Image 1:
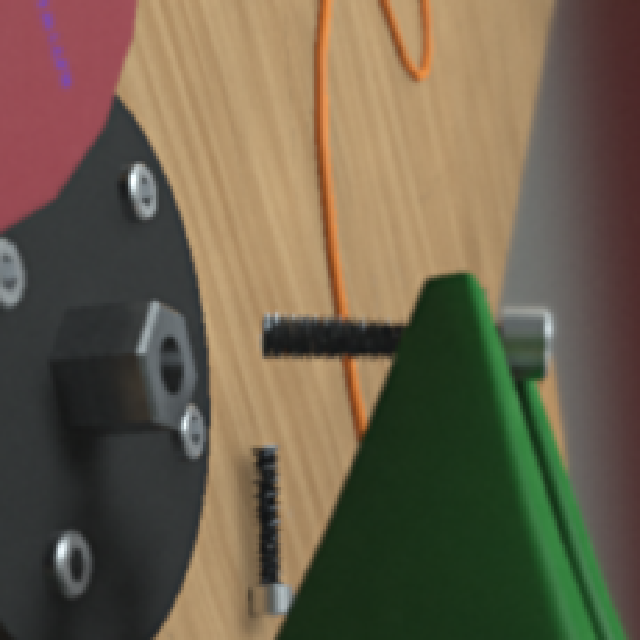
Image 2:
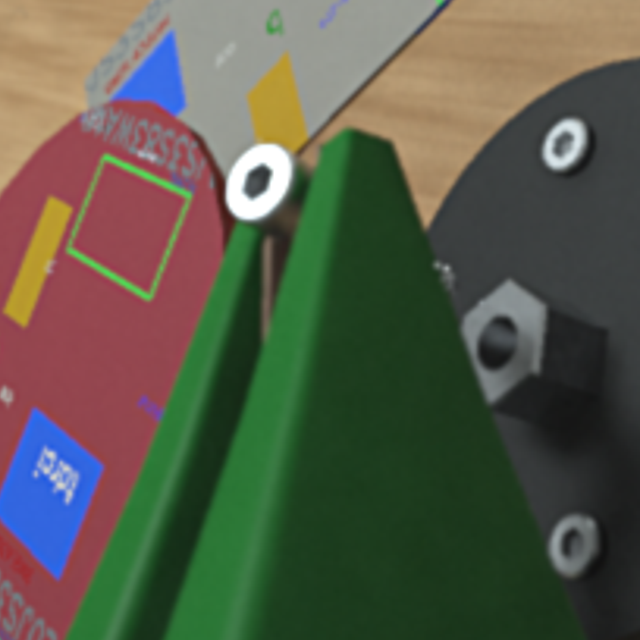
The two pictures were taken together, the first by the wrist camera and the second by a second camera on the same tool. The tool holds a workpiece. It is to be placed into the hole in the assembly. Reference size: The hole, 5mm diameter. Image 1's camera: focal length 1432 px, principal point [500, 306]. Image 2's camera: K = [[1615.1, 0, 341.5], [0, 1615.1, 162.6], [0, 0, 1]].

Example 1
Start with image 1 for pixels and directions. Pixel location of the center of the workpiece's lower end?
[263, 336]
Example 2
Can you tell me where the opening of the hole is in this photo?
[171, 365]
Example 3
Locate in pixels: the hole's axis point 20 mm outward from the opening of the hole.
[407, 345]
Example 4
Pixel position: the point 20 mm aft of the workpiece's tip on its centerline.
[504, 343]
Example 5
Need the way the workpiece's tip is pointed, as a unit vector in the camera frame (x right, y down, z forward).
[-1.00, -0.03, -0.04]
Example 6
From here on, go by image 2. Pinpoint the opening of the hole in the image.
[497, 343]
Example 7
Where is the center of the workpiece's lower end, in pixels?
[437, 291]
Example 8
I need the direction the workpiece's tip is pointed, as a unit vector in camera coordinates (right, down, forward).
[0.59, 0.39, 0.71]
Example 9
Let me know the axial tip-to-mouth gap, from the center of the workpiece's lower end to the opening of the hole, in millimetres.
7.5 mm
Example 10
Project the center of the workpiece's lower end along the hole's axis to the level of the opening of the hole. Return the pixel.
[501, 314]
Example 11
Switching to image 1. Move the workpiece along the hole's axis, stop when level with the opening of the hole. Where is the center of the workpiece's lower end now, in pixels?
[178, 343]
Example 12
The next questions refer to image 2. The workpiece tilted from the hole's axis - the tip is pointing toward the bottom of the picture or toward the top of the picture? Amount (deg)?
down, 7.1 degrees
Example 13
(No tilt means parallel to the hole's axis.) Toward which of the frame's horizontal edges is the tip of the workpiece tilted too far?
Toward the bottom edge
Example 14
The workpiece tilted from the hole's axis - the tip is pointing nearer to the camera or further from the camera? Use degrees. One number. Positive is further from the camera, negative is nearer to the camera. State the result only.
12.0
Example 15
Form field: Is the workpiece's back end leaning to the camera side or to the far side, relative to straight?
The back end leans 12.0° to the camera side.
